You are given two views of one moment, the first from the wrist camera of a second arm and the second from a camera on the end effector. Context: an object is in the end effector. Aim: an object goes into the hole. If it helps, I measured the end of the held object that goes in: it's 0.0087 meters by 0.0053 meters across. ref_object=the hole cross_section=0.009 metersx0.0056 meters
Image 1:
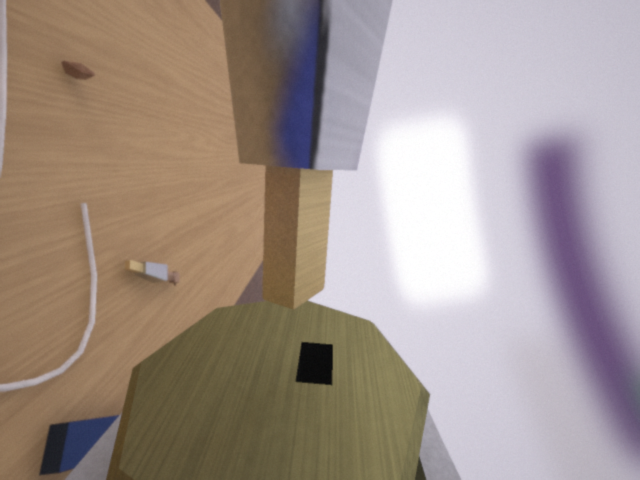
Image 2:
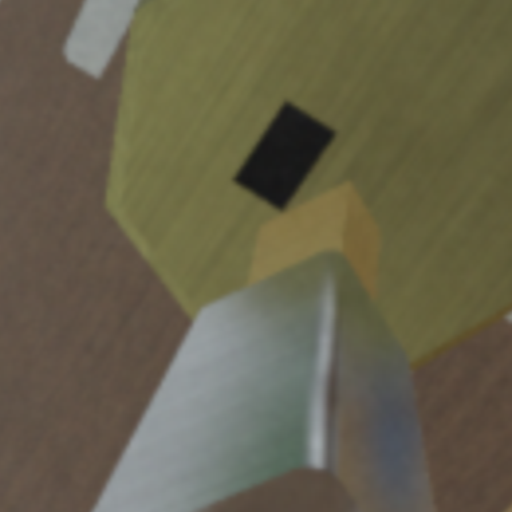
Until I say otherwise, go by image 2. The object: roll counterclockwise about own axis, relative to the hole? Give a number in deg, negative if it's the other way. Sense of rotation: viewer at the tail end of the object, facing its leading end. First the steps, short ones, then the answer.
Across its leading end, its midline runs from [278, 247] to [363, 205]
Matched to the hole, that would run from [294, 261] to [348, 190]
So it's rolled about 27° clockwise
=> -27

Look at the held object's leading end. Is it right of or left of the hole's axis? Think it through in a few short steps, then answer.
Leading end at [320, 226], hole at [284, 157]
Gap along the axis ≈ 12.5 mm
Pushed straight in, it lands at [319, 178]
Its miss has a component of 35.5 px right
Scale that way ≈ 10.99 px/mm
Offset = 35.5 / 10.99 = 3.2 mm
=> right

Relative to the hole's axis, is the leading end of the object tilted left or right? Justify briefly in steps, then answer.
Leading end at [320, 226]
30 mm back along its center line: [290, 426]
If it were straight, that would be at [324, 381]
The difference has a component of 33.8 px left
At about 14.59 px/mm, that's 33.8 / 14.59 = 2.3 mm
Its tail end leans asin(2.3 / 30) = 4° that way, so its leading end points right
=> right

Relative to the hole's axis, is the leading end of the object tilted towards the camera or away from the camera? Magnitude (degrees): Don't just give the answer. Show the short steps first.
Leading end at [320, 226]
30 mm back along its center line: [290, 426]
If it were straight, that would be at [324, 381]
The difference has a component of 47.8 px away from the camera
At about 13.02 px/mm, that's 47.8 / 13.02 = 3.7 mm
Its tail end leans asin(3.7 / 30) = 7° that way, so its leading end points towards the camera
=> towards, 7°

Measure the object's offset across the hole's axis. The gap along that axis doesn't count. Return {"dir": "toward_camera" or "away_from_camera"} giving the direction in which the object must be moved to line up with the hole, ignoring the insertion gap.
{"dir": "toward_camera"}

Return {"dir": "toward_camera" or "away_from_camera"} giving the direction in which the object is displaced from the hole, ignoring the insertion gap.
{"dir": "away_from_camera"}

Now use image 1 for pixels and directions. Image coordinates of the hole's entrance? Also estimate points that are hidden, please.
[315, 361]

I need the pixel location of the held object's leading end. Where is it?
[294, 294]

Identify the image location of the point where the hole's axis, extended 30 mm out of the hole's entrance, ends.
[329, 179]

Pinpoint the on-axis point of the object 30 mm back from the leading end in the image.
[306, 74]

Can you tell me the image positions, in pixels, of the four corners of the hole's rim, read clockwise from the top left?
[301, 341], [333, 344], [332, 385], [295, 382]

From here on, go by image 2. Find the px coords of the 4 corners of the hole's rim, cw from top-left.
[285, 99], [338, 132], [282, 212], [231, 180]

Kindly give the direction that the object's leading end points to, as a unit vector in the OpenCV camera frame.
[0.13, -0.59, 0.80]

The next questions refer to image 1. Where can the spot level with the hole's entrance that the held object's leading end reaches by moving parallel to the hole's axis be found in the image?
[292, 360]

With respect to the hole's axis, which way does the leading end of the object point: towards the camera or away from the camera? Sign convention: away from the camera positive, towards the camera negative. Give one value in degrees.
-8

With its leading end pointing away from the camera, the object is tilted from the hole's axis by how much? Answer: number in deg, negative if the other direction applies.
-8
